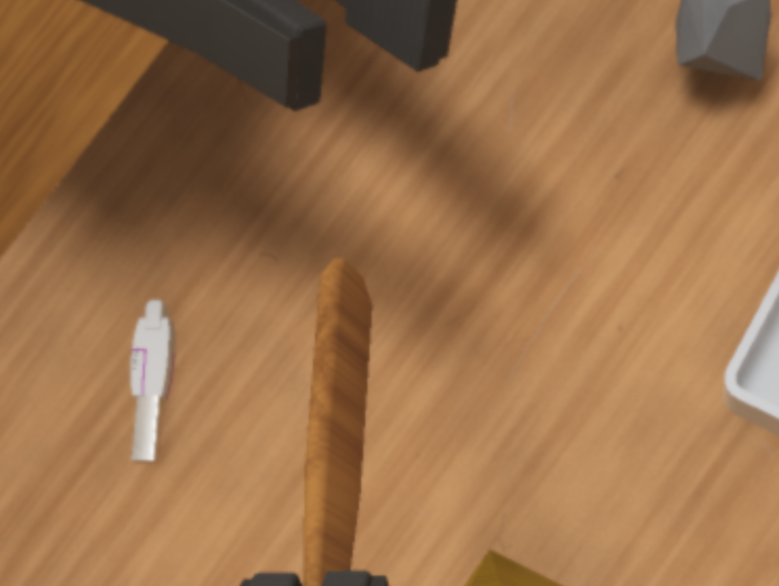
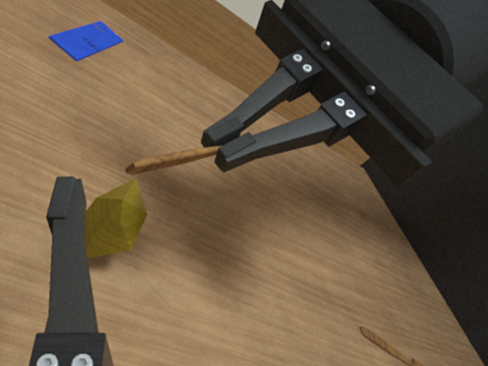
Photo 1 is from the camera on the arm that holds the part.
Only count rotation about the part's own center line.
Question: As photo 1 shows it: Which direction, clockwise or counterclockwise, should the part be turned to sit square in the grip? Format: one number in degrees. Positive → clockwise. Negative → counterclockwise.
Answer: 16
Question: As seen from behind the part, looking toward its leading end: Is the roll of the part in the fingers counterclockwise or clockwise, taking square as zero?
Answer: Counterclockwise
